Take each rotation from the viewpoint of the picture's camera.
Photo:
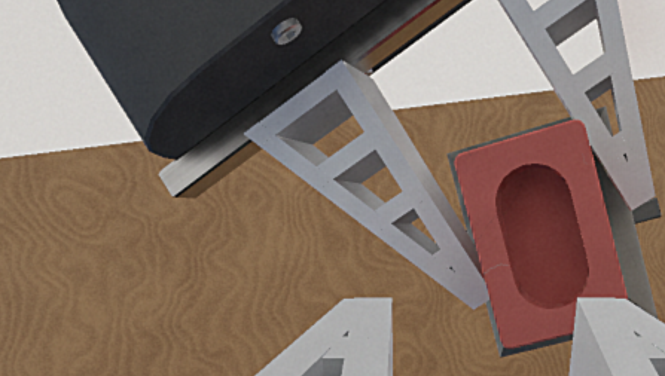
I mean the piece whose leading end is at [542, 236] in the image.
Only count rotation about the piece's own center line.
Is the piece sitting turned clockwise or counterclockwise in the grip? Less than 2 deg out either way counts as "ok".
clockwise
